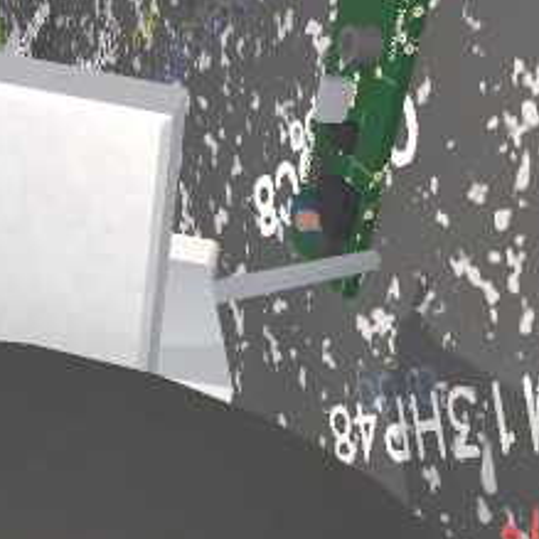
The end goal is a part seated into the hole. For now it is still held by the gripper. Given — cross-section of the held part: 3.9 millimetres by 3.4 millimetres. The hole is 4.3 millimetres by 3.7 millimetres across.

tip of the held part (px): [373, 259]
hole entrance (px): [347, 44]
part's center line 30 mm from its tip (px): [251, 284]
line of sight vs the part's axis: 38°
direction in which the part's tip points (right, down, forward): [0.62, -0.19, 0.76]
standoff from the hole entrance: 7.8 mm
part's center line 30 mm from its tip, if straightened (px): [212, 270]
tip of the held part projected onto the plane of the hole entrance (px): [410, 256]
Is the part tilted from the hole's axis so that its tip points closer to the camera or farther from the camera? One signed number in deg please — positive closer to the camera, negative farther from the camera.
-20
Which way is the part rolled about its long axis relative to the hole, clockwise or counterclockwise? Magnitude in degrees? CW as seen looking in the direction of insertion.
Can't tell exactly from this view: somewhere between 26° clockwise and 26° counterclockwise. A closer look or another angle would help.
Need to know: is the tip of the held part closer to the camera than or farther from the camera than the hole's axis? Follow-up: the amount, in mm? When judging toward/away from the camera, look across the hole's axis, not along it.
closer, 21.4 mm
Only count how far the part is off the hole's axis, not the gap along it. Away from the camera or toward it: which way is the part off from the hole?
toward
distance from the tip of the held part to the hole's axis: 43.4 mm
